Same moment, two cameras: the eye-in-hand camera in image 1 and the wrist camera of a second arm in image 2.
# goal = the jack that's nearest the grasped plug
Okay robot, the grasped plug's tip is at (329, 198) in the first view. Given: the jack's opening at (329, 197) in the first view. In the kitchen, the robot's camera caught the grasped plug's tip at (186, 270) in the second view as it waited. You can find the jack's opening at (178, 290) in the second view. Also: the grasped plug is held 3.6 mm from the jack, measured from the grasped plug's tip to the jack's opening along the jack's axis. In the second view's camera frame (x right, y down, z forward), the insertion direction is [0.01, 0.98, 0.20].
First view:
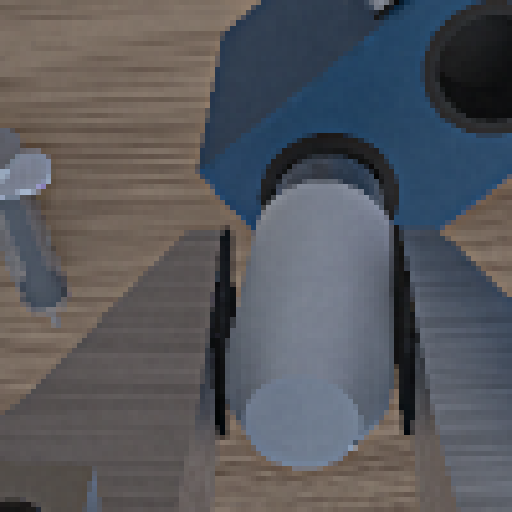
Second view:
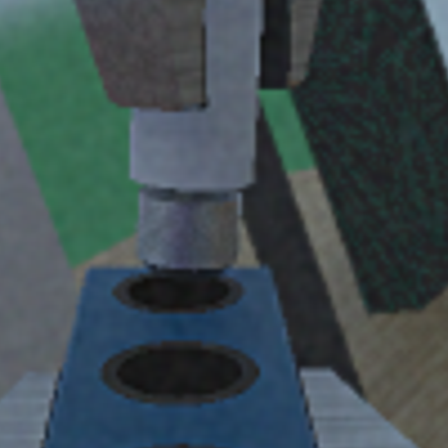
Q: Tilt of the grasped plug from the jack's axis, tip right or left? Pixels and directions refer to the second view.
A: Left

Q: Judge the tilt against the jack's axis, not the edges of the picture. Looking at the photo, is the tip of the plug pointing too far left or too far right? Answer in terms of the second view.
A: It's pointing too far left.
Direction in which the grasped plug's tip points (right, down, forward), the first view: [0.07, -0.24, 0.97]
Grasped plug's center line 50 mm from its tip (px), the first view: (304, 405)

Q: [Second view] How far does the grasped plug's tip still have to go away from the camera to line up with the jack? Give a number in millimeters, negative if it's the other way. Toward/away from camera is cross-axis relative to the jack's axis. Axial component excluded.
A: 1.0
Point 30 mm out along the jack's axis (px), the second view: (176, 92)

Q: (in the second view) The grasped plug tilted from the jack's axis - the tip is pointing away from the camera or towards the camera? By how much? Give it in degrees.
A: Towards, 3°
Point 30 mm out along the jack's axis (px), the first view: (334, 305)
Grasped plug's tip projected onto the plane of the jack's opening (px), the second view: (186, 293)
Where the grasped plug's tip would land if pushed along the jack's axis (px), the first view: (329, 187)
